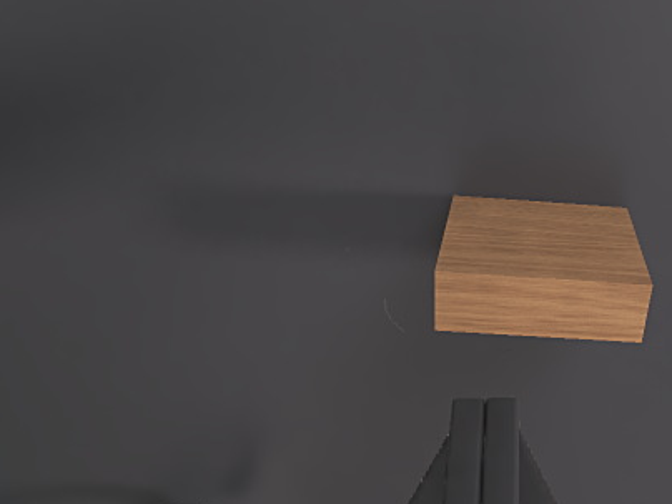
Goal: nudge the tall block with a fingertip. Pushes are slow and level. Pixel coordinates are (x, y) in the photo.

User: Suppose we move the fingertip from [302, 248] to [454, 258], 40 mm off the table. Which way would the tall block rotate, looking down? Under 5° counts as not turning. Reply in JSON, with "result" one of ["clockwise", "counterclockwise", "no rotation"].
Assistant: {"result": "no rotation"}
